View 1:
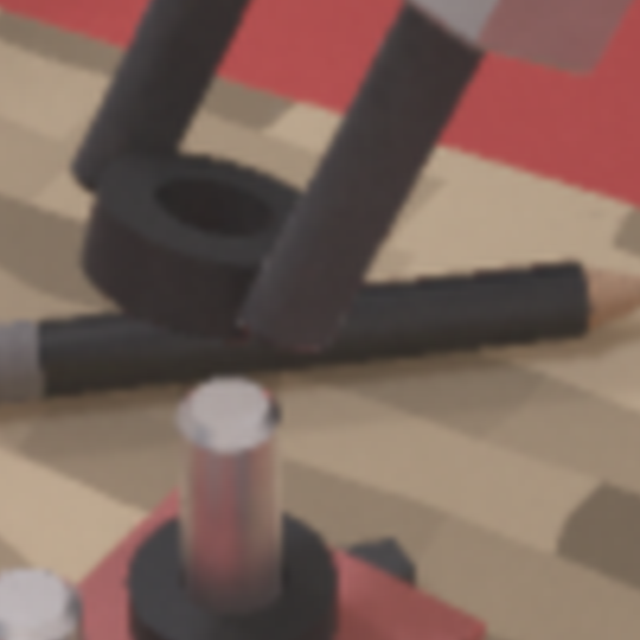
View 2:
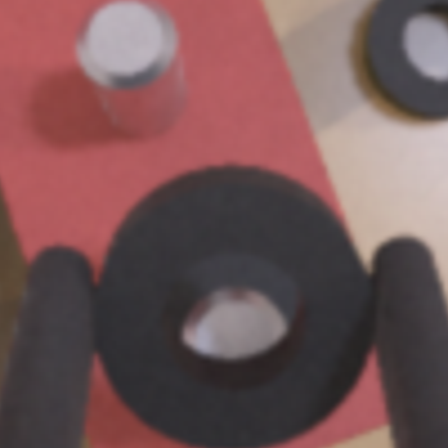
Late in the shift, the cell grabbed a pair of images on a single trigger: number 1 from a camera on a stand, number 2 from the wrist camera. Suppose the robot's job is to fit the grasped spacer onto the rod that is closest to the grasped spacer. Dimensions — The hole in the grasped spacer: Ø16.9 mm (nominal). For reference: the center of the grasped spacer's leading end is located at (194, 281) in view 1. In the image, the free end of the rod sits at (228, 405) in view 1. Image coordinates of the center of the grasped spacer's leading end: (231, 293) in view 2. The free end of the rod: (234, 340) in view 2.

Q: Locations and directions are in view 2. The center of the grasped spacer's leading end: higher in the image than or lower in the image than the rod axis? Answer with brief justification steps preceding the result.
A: Leading end at (231, 293), rod at (234, 340)
Gap along the axis ≈ 26.6 mm
Pushed straight on, it lands at (231, 301)
Its miss has a component of 38.7 px toward the top of the picture
Scale that way ≈ 6.88 px/mm
Offset = 38.7 / 6.88 = 5.6 mm
So: Higher
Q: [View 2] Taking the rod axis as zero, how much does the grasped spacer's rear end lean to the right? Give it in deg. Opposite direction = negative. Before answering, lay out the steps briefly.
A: Leading end at (231, 293)
10 mm back along its center line: (234, 318)
If it were straight, that would be at (231, 290)
The difference has a component of 3.1 px to the right
At about 8.58 px/mm, that's 3.1 / 8.58 = 0.4 mm
Its rear end leans asin(0.4 / 10) = 2° that way, so its leading end points to the left
So: +2
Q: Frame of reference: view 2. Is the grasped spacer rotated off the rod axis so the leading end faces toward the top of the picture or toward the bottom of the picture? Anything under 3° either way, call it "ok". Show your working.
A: Leading end at (231, 293)
10 mm back along its center line: (234, 318)
If it were straight, that would be at (231, 290)
The difference has a component of 28.2 px toward the bottom of the picture
At about 8.55 px/mm, that's 28.2 / 8.55 = 3.3 mm
Its rear end leans asin(3.3 / 10) = 19° that way, so its leading end points toward the top of the picture
So: Up
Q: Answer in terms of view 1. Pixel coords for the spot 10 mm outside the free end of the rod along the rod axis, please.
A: (228, 353)
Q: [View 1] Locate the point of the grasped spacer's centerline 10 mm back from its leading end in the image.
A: (211, 217)
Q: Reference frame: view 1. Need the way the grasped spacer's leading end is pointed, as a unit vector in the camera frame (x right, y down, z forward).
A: [-0.17, 0.80, 0.58]
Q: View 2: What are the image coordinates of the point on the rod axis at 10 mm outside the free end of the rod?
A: (234, 339)
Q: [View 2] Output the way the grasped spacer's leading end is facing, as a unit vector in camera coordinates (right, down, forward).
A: [-0.03, -0.17, 0.99]
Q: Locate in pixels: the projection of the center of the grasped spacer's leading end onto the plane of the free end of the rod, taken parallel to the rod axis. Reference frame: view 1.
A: (198, 422)
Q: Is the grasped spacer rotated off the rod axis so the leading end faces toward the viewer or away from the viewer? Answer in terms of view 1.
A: Toward
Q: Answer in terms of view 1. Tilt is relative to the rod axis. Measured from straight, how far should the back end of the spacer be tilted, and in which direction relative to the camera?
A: 13°, toward the camera
